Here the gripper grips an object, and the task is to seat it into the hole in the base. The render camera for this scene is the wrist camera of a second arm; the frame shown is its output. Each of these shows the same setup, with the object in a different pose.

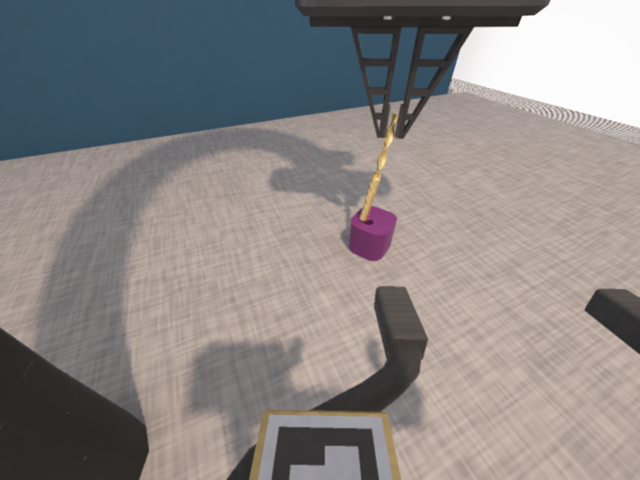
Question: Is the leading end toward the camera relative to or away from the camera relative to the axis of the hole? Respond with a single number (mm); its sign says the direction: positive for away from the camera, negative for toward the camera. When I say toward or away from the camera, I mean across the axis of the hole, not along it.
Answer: 0.5
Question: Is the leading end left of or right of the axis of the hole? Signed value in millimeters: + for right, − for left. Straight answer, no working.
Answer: -5.4
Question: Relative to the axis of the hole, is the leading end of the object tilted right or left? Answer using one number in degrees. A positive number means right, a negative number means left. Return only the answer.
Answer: -8
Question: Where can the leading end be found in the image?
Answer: [363, 219]
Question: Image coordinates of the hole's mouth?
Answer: [368, 221]
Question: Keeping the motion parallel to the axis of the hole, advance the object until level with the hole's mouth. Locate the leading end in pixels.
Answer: [363, 220]

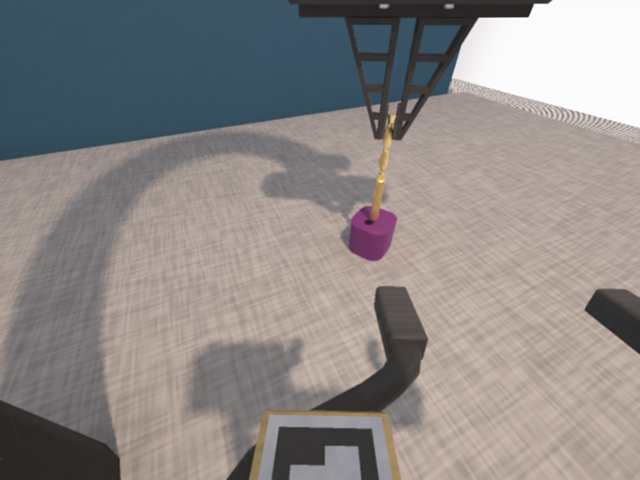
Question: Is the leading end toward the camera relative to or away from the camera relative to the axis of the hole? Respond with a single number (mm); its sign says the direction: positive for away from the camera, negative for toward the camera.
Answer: 1.6
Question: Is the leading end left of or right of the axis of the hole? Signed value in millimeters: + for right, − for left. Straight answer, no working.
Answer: 4.9
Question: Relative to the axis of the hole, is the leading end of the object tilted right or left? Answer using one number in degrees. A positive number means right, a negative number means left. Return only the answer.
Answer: 0
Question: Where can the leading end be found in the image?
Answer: [373, 218]
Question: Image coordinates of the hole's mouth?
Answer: [368, 221]
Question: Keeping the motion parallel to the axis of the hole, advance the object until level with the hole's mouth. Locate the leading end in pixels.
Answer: [373, 221]

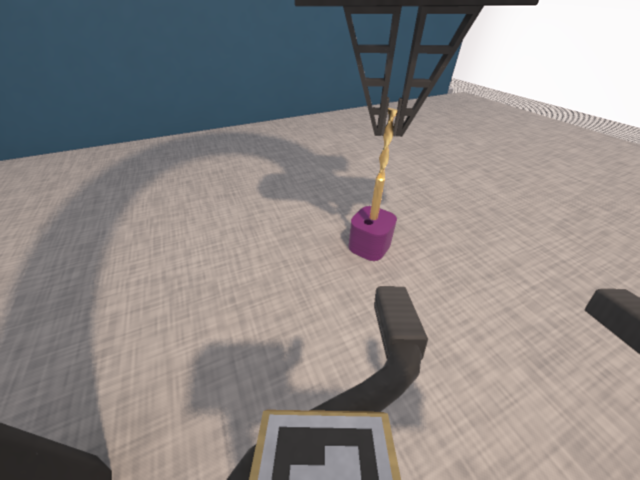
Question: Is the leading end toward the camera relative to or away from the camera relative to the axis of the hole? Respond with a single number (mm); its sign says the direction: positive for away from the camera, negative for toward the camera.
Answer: -4.5
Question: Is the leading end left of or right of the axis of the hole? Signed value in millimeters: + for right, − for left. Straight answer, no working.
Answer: 4.5
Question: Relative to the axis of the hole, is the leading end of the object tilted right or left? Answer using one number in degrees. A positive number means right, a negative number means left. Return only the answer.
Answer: 0
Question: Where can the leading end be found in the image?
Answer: [373, 218]
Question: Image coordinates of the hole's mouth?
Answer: [368, 221]
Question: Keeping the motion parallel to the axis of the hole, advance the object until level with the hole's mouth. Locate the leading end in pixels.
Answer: [372, 224]

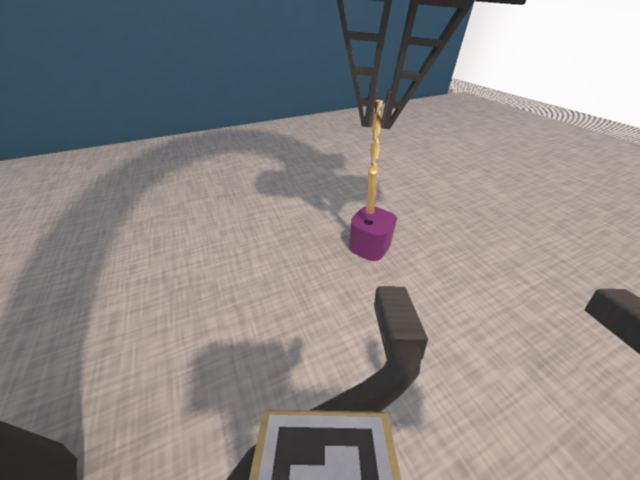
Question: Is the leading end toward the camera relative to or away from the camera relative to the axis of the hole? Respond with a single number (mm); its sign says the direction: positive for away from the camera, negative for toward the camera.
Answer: -2.2
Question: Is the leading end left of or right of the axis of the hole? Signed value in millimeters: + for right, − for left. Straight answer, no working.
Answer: 0.3
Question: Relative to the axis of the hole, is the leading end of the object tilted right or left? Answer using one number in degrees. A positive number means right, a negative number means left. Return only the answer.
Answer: 4
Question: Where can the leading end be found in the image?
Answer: [370, 212]
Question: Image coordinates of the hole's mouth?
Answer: [368, 221]
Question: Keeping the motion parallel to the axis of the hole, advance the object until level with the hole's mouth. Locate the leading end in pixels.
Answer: [368, 222]

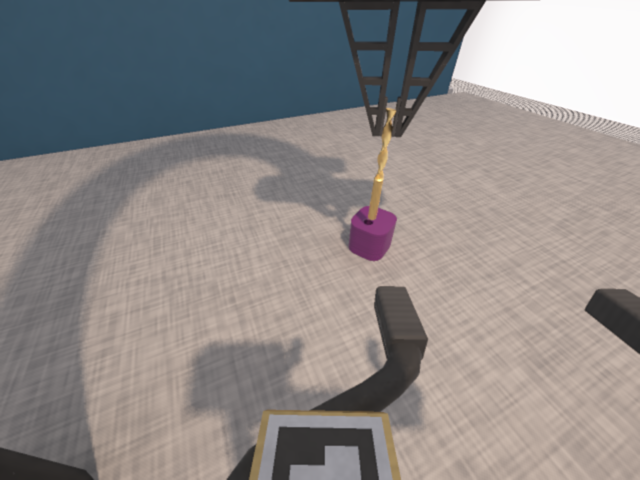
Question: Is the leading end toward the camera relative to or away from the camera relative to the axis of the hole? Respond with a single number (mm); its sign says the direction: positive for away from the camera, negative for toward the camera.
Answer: -7.4
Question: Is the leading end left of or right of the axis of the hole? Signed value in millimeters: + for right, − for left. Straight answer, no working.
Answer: 2.8
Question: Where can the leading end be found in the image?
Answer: [371, 217]
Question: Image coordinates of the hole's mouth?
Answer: [368, 221]
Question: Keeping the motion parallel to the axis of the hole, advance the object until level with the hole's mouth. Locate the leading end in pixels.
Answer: [370, 226]

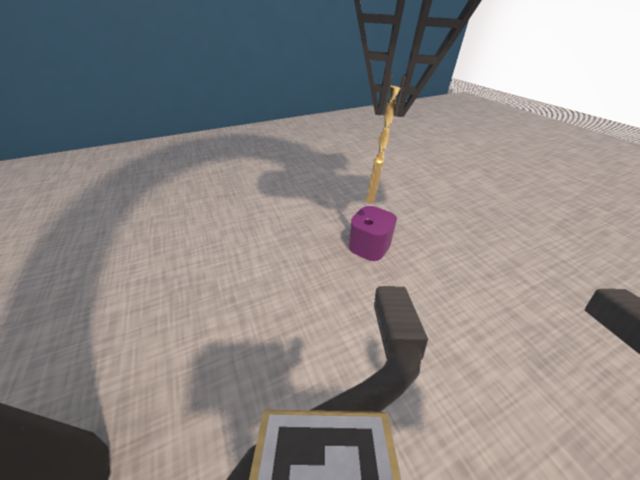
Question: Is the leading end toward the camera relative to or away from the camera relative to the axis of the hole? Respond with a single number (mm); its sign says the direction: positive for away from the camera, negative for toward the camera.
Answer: 1.7
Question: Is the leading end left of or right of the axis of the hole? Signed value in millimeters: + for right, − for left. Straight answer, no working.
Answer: -1.4
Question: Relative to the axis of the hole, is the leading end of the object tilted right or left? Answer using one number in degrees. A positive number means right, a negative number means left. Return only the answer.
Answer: -3
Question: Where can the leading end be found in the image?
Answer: [369, 201]
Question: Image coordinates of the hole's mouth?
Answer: [368, 221]
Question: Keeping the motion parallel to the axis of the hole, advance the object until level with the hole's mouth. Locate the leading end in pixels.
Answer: [367, 220]

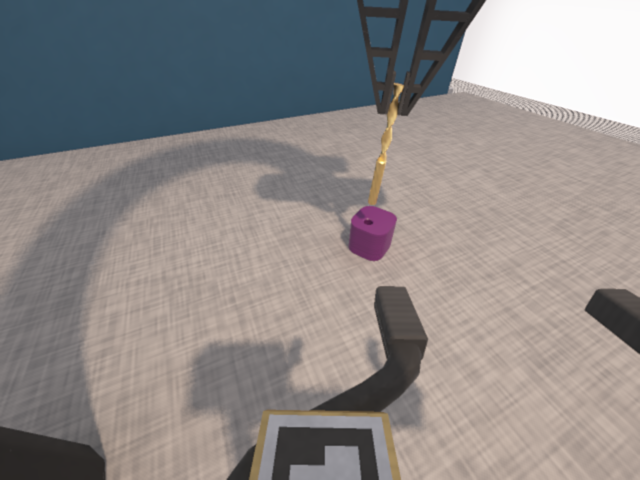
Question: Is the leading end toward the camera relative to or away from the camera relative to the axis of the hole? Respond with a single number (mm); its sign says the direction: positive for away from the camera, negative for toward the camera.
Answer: -4.9
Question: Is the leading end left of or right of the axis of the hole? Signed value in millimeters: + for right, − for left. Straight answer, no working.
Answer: 0.6
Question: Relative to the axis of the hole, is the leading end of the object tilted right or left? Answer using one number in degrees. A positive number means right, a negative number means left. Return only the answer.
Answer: -3
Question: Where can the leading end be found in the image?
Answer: [371, 203]
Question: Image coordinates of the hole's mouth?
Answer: [368, 221]
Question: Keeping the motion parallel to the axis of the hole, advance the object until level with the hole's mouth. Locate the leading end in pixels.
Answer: [368, 224]

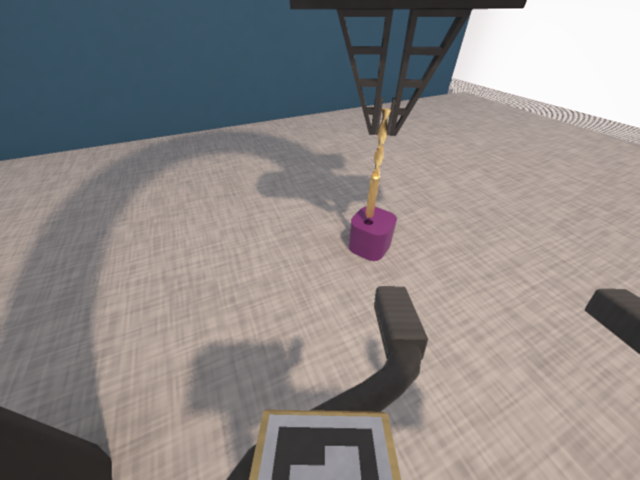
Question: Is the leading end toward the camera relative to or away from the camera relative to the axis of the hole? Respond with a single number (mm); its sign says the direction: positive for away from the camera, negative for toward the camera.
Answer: 0.0
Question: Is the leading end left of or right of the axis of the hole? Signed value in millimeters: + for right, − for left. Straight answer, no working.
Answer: 0.0
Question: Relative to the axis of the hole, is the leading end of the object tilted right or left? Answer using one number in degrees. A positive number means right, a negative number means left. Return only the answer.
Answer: 0
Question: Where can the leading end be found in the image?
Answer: [369, 215]
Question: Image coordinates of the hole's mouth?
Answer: [368, 221]
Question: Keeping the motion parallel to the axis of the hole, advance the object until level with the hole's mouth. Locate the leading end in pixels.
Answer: [368, 221]
